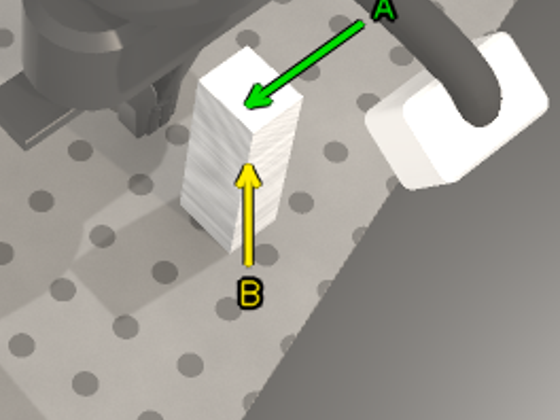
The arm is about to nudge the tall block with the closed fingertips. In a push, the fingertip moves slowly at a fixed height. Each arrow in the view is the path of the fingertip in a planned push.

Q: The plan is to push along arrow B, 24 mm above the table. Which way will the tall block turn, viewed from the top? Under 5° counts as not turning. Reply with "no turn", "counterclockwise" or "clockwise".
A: counterclockwise

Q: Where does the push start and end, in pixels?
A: From (248, 263) to (248, 167)
